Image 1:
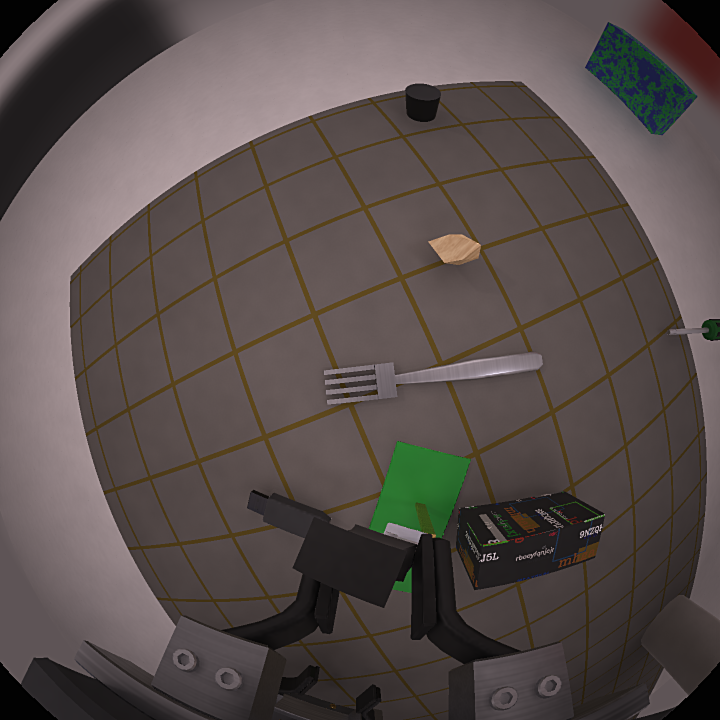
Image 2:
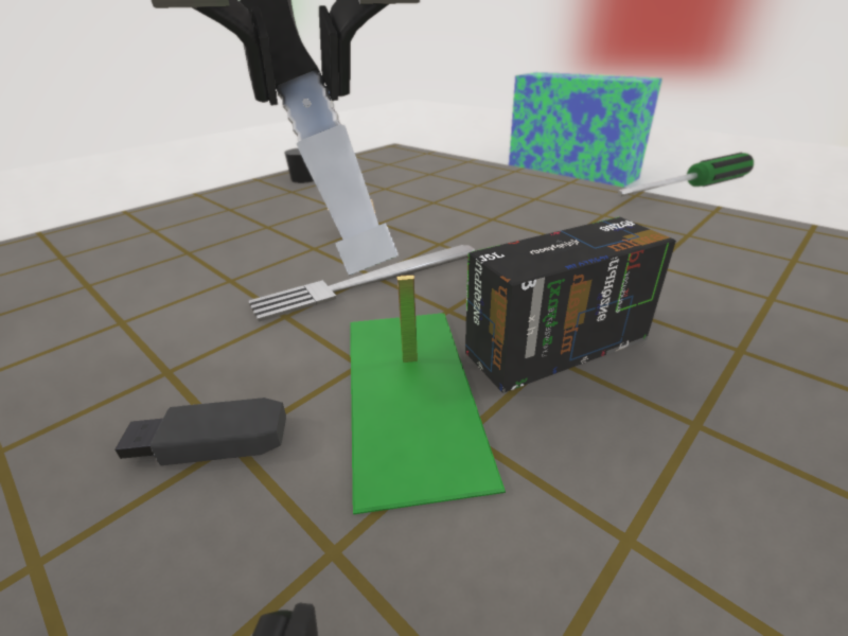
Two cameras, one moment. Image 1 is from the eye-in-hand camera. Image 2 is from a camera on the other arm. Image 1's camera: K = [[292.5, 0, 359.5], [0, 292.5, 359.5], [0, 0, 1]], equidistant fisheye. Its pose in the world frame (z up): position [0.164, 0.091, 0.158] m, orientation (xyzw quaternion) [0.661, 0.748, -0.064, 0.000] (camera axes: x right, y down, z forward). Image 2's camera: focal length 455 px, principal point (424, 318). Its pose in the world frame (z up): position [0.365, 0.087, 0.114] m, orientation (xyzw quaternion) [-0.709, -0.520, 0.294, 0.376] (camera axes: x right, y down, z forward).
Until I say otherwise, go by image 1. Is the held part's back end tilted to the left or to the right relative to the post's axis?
Left

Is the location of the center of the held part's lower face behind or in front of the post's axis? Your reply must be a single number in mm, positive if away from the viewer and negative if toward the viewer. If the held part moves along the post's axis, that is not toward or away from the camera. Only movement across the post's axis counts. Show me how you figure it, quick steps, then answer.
Image 1: leading end at (405, 543), post at (429, 535)
Image 2: leading end at (374, 265), post at (405, 277)
Let g be the gap along the axis, d the offset away from image 1's camera, and s the offset to the right in image 1
s ≈ -10.4 mm
In image 1 it looks 0.6 mm out along the axis: 0.5 g + 0.86 d + 0.06 s = 0.6
In image 2 it looks 4.7 mm out along the axis: 0.88 g - 0.39 d + 0.26 s = 4.7
Solving: g = 7.2 mm, d = -2.8 mm
So: -2.8

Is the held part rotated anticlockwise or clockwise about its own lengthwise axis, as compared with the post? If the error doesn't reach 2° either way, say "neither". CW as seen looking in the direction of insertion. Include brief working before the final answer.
Across its leading end, its midline runs from (400, 558) to (411, 528)
Matched to the post, that would run from (400, 558) to (411, 528)
So it's rolled about 0°
So: neither

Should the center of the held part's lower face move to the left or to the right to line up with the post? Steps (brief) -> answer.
Leading end at (405, 543), post at (429, 535)
Gap along the axis ≈ 7.1 mm
Pushed straight on, it lands at (405, 536)
Its miss has a component of 23.7 px to the left
Scale that way ≈ 2.28 px/mm
Offset = 23.7 / 2.28 = 10.4 mm
So: Right

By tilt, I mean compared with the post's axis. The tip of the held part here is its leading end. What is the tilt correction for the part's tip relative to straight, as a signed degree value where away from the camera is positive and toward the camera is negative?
-30°

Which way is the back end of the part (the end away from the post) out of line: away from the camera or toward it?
Toward it

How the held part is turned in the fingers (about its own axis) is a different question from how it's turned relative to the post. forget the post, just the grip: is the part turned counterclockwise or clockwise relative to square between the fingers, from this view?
clockwise

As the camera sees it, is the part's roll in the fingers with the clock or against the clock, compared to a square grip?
with the clock
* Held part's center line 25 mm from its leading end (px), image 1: (398, 546)
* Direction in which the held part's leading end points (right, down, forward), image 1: [0.24, 0.55, 0.80]
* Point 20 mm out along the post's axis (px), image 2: (402, 223)
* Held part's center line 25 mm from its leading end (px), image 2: (345, 193)
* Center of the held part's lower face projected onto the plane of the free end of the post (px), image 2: (376, 283)
